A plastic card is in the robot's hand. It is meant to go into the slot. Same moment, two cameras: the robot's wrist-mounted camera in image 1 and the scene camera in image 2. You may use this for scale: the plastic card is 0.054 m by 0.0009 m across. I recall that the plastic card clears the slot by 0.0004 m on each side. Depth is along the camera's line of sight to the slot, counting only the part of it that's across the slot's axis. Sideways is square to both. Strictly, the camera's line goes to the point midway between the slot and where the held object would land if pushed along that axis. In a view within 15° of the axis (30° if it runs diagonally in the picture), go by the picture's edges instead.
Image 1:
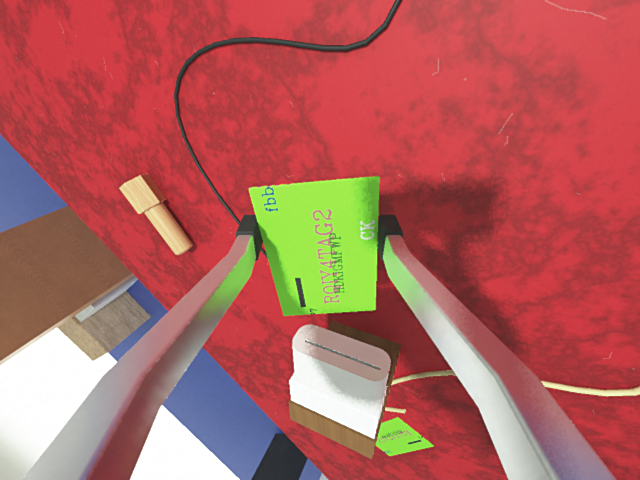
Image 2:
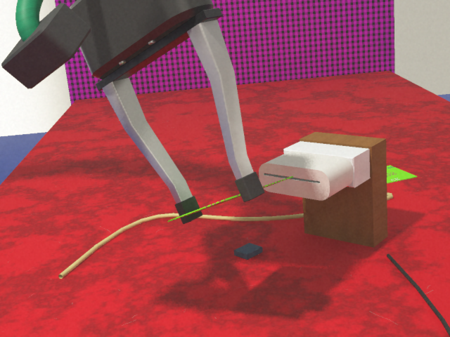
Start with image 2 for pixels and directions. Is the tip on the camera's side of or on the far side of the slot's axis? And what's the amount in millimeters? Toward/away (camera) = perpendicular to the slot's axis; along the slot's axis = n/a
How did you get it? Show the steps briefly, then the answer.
Image 2: tip at [265, 186], slot at [291, 178]
Image 1: tip at [329, 312], slot at [340, 354]
Let g be the gap along the axis, d the offset away from image 2's camera, and s the offset downward in image 2
s ≈ -3.4 mm
In image 2 it looks 20.5 mm out along the axis: 0.62 g + 0.79 d = 20.5
In image 1 it looks -8.5 mm across the axis (right is positive): 0.98 d - 0.21 s = -8.5
Solving: g = 45.0 mm, d = -9.4 mm
So: camera's side, 9.4 mm
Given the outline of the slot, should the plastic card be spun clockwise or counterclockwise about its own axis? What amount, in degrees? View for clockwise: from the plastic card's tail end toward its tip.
clockwise, 24°
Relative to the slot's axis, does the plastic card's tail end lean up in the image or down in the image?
up
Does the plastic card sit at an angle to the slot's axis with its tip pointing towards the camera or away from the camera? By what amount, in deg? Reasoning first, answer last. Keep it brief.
If it were straight, the plastic card would be seen about 40° from end-on
It's seen about 35° from end-on
Its tail end leans 40 - 35 = 5° towards the camera, so its tip points away from the camera
So: away, 5°
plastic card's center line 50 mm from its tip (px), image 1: [321, 248]
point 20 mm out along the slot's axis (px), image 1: [342, 334]
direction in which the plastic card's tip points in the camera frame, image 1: [0.10, 0.78, 0.62]
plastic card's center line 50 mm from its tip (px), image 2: [227, 200]
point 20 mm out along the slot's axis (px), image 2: [277, 185]
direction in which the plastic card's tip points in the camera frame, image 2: [0.59, -0.16, 0.79]
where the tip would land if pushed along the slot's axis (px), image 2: [297, 170]
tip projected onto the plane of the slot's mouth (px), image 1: [327, 359]
